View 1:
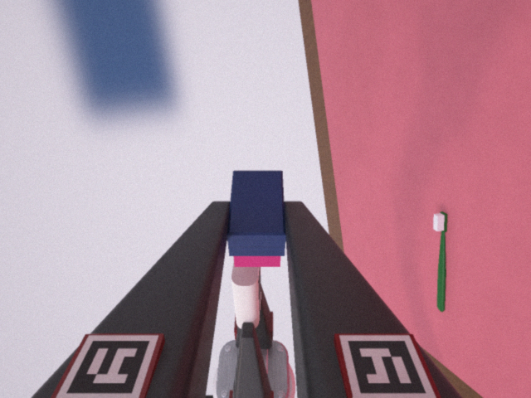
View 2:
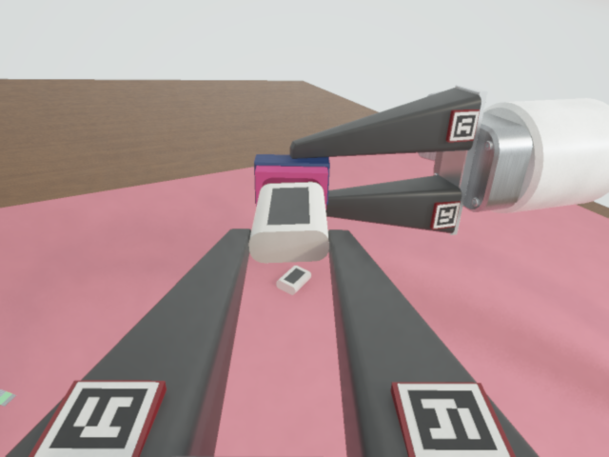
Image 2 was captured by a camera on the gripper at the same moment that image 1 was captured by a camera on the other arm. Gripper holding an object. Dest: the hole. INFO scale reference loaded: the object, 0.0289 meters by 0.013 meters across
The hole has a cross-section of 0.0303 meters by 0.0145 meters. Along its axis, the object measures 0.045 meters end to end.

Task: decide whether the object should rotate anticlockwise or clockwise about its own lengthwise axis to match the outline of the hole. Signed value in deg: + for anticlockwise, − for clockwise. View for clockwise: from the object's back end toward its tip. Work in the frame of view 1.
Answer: -3
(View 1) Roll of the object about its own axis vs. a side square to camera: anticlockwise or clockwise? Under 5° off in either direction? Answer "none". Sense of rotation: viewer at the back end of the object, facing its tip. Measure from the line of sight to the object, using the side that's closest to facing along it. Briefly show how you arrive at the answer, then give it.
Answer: Across its tip, its midline runs from (233, 260) to (259, 262)
Square to the camera, that would run from (233, 262) to (259, 260)
So it's rolled about 8° anticlockwise
=> anticlockwise
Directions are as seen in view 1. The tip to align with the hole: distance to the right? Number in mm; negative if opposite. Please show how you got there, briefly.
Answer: Tip at (246, 261), hole at (257, 234)
Gap along the axis ≈ 20.4 mm
Pushed straight in, it lands at (244, 235)
Its miss has a component of 13.1 px to the left
Scale that way ≈ 2.13 px/mm
Offset = 13.1 / 2.13 = 6.2 mm
=> 6.2
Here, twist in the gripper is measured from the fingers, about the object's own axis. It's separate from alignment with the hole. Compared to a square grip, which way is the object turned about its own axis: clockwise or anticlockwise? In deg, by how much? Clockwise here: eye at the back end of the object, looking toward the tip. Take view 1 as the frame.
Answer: 3° anticlockwise
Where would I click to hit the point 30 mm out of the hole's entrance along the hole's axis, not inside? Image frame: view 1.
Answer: (258, 271)
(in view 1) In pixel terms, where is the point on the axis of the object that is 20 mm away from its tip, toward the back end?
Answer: (247, 283)
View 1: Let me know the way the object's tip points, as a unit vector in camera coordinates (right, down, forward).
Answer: [0.00, -0.71, -0.70]
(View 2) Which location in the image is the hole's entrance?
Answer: (291, 191)
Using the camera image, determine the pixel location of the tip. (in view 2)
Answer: (291, 196)
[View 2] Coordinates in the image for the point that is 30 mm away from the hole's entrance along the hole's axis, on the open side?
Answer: (290, 218)
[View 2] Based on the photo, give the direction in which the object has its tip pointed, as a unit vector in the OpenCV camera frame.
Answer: [-0.01, -0.47, 0.88]
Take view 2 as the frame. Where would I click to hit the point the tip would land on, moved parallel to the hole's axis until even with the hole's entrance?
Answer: (292, 180)
